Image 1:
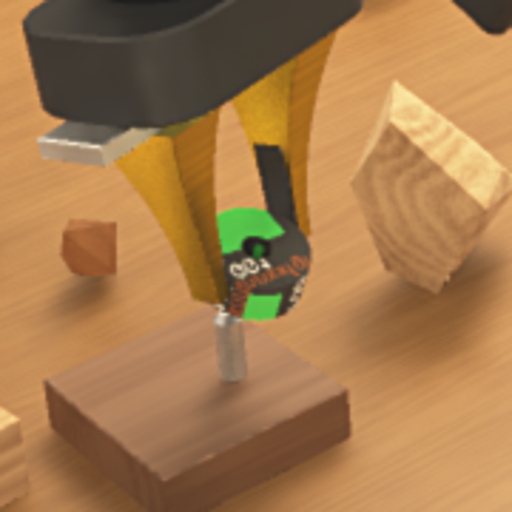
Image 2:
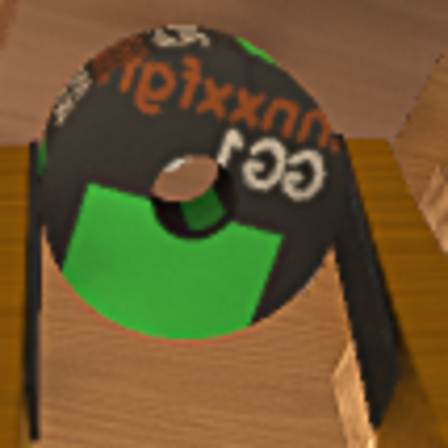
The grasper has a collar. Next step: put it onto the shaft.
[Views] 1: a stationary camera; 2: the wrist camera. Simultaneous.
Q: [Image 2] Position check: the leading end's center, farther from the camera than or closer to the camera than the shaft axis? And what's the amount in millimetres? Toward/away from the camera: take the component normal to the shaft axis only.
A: Closer, 9 mm
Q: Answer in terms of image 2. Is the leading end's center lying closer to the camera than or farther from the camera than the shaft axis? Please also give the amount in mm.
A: Closer, 9 mm
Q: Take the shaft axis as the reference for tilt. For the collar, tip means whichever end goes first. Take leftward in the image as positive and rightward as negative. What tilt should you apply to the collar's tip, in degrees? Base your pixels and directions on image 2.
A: -4°
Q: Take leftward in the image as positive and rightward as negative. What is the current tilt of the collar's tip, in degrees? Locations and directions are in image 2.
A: 4°
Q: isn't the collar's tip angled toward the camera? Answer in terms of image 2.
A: no
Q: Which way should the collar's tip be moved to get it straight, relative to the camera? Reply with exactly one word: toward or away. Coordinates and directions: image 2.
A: toward
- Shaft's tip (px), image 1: (226, 312)
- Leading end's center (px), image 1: (247, 280)
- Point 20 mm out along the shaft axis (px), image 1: (220, 252)
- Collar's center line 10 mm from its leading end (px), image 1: (254, 255)
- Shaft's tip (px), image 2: (167, 155)
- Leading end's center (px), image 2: (179, 163)
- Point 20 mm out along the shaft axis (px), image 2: (182, 261)
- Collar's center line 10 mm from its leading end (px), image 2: (190, 189)
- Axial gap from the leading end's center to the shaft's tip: 13 mm
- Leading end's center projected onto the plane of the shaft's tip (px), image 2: (168, 98)
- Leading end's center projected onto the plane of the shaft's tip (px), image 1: (251, 320)
